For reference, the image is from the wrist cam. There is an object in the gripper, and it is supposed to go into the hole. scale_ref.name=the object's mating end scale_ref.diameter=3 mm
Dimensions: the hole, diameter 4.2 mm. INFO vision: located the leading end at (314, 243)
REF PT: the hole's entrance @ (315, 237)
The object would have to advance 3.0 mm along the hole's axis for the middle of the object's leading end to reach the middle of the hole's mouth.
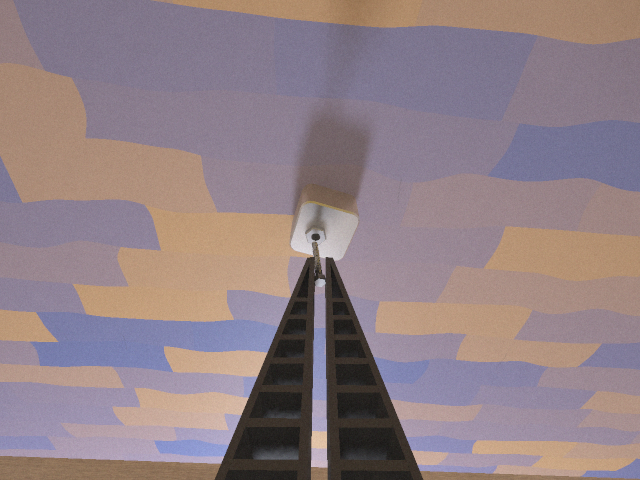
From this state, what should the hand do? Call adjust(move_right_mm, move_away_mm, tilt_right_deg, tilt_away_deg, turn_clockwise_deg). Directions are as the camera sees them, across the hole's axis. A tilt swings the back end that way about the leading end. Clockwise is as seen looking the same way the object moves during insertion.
adjust(0.5, -1.8, -6, 0, 0)
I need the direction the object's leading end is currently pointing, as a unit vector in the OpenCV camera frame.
[-0.10, -0.57, 0.82]
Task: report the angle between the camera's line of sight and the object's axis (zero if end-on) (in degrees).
35.8 degrees
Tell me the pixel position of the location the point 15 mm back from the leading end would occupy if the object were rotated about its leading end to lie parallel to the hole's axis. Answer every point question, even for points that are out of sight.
(313, 264)
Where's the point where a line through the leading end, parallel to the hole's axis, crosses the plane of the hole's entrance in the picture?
(314, 240)
